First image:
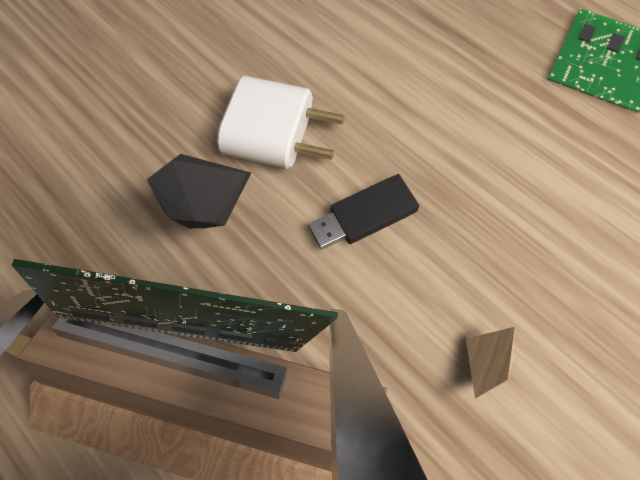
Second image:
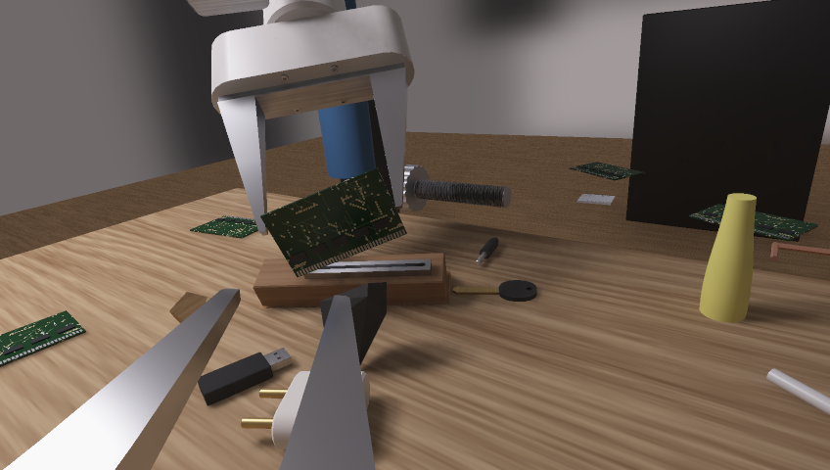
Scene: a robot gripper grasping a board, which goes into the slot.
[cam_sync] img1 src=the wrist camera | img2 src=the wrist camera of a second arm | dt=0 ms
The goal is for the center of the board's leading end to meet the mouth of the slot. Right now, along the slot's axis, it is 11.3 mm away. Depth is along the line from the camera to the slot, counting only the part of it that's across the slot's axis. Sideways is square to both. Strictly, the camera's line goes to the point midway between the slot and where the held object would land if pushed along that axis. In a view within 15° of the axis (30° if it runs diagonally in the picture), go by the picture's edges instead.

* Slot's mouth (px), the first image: [167, 347]
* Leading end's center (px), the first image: [183, 333]
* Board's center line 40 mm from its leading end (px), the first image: [186, 297]
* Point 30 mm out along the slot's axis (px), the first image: [150, 296]
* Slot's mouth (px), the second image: [366, 266]
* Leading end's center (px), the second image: [351, 255]
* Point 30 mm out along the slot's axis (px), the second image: [357, 232]
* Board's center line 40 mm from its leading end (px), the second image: [322, 201]
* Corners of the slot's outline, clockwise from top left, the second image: [310, 266], [424, 263], [424, 266], [309, 269]
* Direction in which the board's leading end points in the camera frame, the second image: [0.37, 0.82, 0.43]
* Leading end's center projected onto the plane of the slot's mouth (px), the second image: [355, 267]
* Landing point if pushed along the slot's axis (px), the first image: [188, 350]

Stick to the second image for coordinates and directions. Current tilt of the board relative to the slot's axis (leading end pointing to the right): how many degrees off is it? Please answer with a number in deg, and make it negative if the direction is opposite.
10

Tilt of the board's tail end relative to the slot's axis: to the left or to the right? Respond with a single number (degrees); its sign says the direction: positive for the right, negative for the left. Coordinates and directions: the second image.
-10

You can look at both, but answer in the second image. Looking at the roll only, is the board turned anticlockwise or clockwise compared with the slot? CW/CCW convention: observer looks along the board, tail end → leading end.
Anticlockwise

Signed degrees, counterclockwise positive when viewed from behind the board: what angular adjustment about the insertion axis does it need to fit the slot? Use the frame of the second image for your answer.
-13

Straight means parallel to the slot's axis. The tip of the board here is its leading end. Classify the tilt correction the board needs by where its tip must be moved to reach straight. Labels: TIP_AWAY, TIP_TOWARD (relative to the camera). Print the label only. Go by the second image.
TIP_AWAY

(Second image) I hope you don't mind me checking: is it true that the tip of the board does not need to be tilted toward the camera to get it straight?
Yes

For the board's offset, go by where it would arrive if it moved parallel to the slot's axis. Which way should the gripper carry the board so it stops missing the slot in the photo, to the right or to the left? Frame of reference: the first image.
It should carry it to the left.

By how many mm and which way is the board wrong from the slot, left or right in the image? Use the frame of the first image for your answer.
6.0 mm right
